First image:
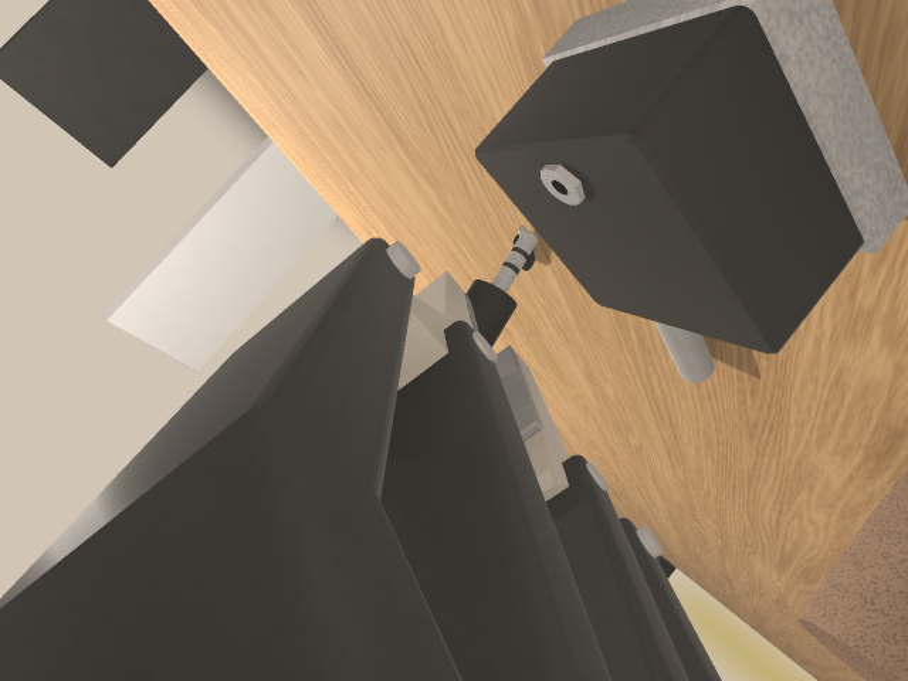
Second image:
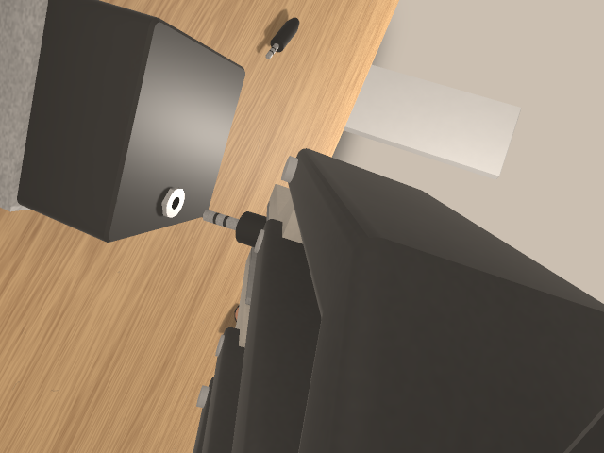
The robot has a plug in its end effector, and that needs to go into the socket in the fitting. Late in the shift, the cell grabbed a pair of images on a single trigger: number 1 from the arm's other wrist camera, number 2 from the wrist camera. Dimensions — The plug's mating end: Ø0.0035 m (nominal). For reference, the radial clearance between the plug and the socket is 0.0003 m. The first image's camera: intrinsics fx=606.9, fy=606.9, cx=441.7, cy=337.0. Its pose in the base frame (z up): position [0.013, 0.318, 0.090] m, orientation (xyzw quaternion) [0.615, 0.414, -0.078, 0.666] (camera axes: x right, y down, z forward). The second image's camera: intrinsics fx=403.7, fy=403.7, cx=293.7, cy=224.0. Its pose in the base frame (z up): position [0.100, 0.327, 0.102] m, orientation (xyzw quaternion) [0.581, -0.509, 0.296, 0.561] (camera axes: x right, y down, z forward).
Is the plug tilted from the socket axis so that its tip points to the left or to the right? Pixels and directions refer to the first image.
left

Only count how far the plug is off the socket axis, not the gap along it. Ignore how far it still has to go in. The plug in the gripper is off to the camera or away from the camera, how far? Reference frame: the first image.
To the camera, 2 mm.
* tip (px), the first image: (531, 234)
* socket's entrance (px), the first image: (559, 187)
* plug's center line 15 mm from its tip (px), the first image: (492, 298)
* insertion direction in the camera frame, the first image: [0.65, -0.76, 0.10]
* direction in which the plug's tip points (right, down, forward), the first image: [0.52, -0.84, 0.16]
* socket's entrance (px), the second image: (175, 203)
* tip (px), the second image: (204, 214)
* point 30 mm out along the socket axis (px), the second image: (260, 236)
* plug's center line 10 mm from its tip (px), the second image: (232, 223)
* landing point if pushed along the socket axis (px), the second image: (171, 201)
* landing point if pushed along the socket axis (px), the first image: (569, 190)
